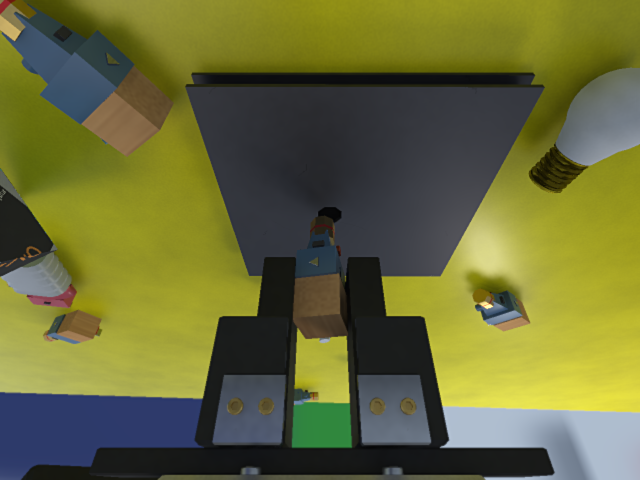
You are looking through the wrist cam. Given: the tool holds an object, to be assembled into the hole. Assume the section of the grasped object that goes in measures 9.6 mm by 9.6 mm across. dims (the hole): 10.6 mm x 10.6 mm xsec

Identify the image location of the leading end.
(322, 223)
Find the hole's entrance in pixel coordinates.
(329, 215)
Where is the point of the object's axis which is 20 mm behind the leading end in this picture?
(322, 261)
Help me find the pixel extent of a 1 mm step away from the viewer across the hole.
1.5
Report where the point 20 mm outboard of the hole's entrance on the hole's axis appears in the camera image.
(330, 251)
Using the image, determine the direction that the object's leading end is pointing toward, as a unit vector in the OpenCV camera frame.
[0.01, -0.80, 0.60]
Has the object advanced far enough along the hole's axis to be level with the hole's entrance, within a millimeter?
No
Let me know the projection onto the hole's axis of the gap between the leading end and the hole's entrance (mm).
6.5
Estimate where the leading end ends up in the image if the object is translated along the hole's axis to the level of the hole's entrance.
(322, 212)
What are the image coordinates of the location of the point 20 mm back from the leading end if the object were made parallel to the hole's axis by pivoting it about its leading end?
(322, 261)
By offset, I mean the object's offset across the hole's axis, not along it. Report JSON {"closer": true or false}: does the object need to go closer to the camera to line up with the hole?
{"closer": false}
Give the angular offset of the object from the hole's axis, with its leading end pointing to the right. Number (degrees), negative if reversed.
0
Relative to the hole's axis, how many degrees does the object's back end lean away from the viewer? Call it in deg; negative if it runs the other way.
0
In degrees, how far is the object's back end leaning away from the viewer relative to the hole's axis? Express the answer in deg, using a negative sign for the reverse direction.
0
